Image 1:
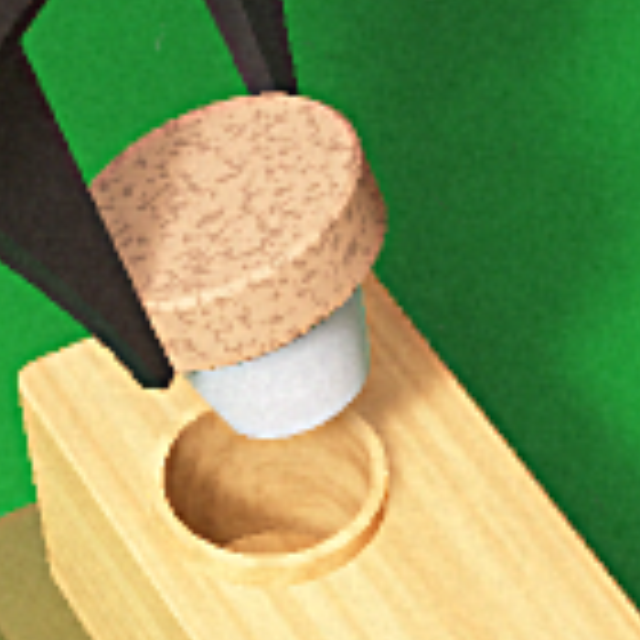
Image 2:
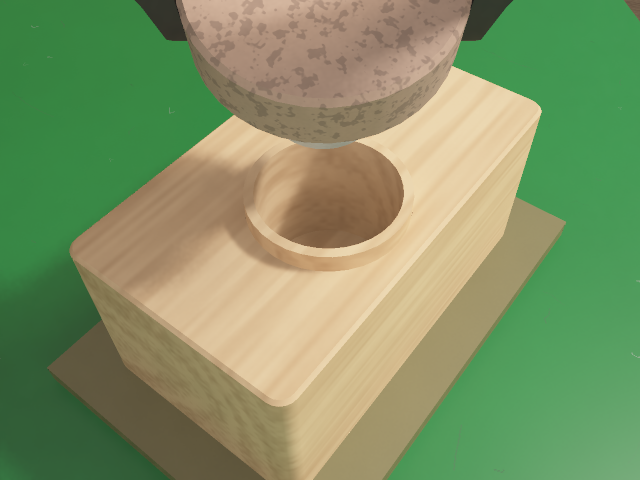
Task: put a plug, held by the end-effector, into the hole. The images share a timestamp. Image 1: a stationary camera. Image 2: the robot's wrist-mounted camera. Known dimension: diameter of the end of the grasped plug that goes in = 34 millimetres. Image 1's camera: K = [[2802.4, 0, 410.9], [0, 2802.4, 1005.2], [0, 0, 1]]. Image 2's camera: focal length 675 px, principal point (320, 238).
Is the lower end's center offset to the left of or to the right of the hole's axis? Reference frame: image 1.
Right
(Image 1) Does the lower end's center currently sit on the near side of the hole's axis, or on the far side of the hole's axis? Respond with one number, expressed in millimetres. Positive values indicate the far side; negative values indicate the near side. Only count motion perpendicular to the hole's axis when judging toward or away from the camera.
-1.5
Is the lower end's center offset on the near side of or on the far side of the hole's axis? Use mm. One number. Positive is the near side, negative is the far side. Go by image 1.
1.5
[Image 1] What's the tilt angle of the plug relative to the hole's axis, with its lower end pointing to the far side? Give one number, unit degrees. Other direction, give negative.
-8
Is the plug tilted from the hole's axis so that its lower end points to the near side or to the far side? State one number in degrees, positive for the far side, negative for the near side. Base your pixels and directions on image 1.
-8
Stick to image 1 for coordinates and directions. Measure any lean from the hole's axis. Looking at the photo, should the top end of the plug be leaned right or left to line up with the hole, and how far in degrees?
Right, 18°
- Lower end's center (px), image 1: (295, 380)
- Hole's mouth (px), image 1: (267, 473)
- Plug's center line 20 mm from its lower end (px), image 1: (248, 282)
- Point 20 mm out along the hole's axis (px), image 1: (262, 389)
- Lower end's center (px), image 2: (323, 94)
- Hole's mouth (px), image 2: (328, 189)
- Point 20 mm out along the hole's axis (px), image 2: (328, 123)
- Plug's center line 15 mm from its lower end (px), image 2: (323, 52)
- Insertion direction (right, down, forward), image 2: [0.01, 0.63, 0.78]
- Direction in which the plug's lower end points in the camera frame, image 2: [0.00, 0.32, 0.95]
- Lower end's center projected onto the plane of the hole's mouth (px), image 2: (324, 172)
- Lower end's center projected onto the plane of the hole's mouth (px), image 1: (300, 479)
